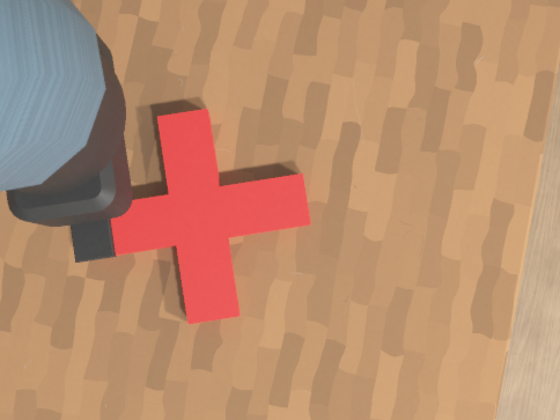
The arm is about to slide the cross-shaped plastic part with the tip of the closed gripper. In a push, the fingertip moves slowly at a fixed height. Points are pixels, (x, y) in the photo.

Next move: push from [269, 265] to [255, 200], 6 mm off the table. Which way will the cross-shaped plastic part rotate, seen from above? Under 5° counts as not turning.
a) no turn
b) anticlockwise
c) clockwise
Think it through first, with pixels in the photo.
In the photo, it goes mostly up.
The center of mass is at [198, 216].
The push's line passes right of the center of mass.
Pushing up, right of the center of mass, turns it counterclockwise.
Answer: b
